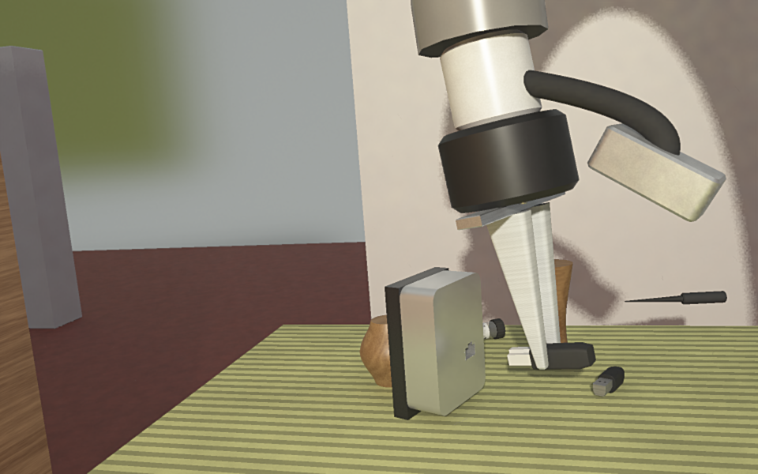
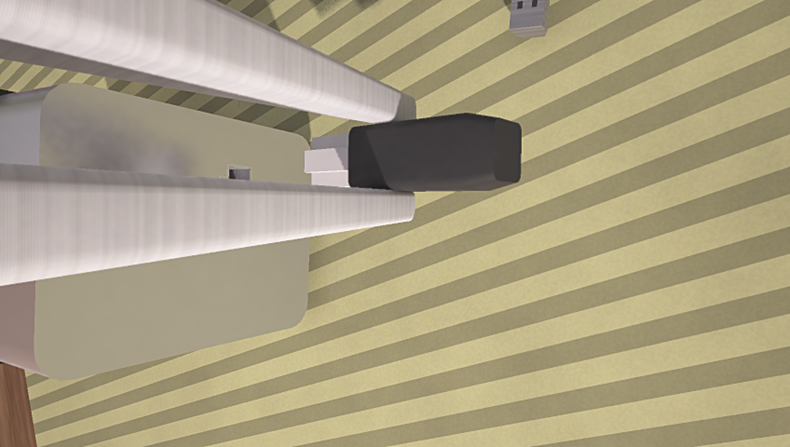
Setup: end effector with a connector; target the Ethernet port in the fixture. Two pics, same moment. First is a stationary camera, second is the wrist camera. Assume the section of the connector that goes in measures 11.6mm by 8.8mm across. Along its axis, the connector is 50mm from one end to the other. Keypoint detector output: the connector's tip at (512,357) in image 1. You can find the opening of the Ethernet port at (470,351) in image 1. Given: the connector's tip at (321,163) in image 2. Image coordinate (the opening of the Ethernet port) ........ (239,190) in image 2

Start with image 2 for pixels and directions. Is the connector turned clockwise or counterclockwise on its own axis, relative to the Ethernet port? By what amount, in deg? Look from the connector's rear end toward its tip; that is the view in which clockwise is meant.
counterclockwise, 1.4°
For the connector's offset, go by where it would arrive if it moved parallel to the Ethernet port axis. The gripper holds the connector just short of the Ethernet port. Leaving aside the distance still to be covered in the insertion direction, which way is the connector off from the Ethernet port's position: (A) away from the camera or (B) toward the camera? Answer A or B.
A
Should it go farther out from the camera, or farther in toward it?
Farther in toward the camera, 3 mm.
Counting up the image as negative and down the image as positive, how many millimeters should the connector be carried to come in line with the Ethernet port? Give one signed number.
+7 mm
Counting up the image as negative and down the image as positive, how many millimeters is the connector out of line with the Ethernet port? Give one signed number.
-7 mm
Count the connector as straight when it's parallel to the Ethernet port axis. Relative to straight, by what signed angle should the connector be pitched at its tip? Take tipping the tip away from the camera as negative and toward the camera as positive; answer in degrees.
+9.7°
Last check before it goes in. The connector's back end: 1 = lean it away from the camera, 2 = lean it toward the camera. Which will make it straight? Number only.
1
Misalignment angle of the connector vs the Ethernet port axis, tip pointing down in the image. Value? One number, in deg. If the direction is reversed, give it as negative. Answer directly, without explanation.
1.0
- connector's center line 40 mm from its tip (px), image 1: (574,355)
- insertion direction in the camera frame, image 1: [-0.80, -0.03, 0.60]
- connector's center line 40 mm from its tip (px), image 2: (462,154)
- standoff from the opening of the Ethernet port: 25 mm
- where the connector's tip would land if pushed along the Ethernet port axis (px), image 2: (246,165)
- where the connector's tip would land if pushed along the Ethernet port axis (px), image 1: (475,351)
